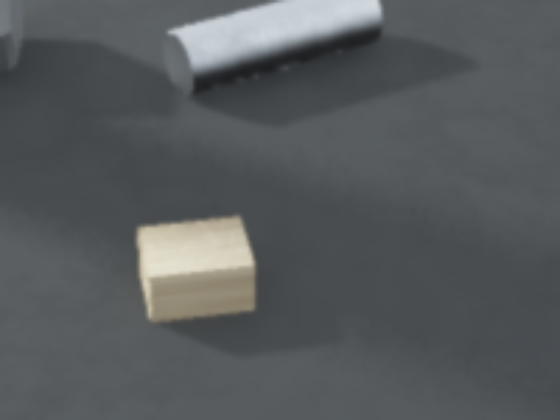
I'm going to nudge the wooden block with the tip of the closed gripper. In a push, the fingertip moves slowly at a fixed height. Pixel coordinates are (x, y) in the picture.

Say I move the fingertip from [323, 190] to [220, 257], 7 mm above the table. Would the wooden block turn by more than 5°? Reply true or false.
false
